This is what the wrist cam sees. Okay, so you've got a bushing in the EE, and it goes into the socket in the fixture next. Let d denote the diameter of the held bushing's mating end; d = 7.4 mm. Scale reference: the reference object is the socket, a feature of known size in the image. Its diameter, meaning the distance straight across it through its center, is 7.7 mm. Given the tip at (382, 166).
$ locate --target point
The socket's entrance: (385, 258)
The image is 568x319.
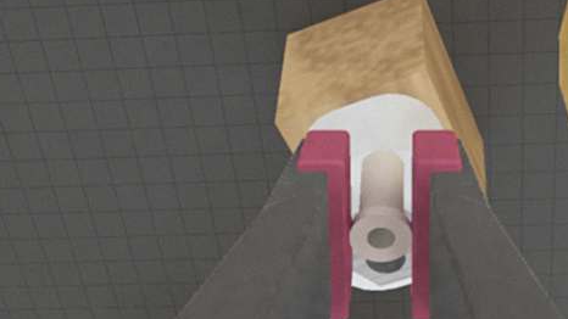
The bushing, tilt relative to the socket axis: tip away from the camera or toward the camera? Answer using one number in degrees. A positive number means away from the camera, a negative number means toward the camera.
0

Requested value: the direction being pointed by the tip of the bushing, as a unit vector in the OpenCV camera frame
[0.00, -0.63, 0.78]

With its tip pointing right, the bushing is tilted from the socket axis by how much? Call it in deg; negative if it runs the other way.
0

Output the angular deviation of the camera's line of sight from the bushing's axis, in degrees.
37

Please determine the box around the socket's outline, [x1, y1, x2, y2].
[365, 243, 405, 273]

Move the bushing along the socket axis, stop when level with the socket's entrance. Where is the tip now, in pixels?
(382, 160)

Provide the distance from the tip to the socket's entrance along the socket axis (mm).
1.9

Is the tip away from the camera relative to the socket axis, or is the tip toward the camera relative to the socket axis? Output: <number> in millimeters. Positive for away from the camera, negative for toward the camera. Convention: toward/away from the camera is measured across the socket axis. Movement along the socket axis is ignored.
-23.1

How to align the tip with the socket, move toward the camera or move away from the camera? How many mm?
23.1 mm away

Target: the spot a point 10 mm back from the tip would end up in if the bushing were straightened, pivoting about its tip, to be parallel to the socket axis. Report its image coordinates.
(381, 203)
